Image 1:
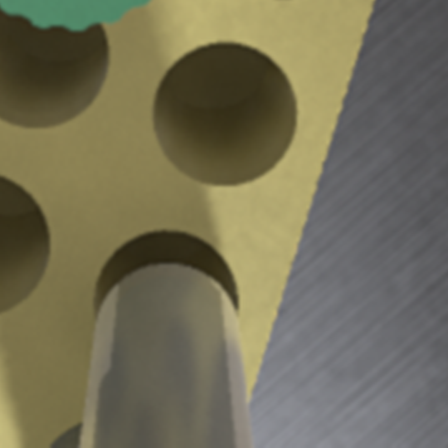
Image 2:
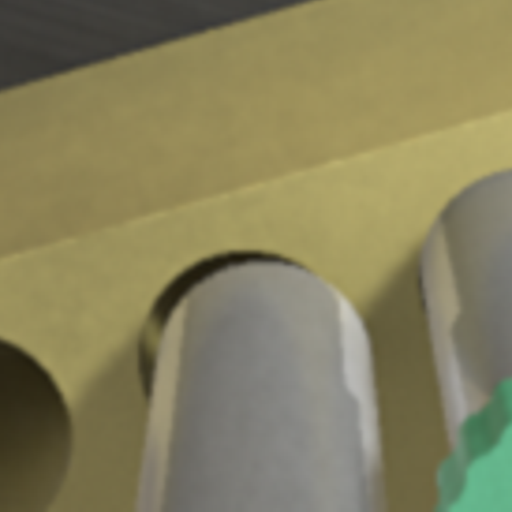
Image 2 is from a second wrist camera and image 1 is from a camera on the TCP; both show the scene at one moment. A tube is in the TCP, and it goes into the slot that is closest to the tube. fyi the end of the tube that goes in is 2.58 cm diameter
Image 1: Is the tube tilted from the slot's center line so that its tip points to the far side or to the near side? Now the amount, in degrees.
0 degrees

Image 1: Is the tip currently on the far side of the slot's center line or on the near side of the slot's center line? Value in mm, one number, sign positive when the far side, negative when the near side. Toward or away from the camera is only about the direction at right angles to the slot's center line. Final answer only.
3.0

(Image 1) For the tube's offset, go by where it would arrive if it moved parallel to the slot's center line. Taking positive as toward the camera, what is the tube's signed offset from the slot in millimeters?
-3.0 mm
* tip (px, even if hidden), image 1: (167, 333)
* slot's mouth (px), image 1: (166, 302)
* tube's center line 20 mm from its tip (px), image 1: (167, 386)
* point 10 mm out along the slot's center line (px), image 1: (166, 325)
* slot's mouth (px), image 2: (245, 357)
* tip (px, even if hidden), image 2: (264, 366)
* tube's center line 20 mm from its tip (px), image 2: (262, 446)
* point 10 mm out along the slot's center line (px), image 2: (244, 394)
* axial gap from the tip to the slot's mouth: 6.5 mm
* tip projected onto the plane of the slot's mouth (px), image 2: (265, 343)
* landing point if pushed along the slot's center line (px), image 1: (167, 318)
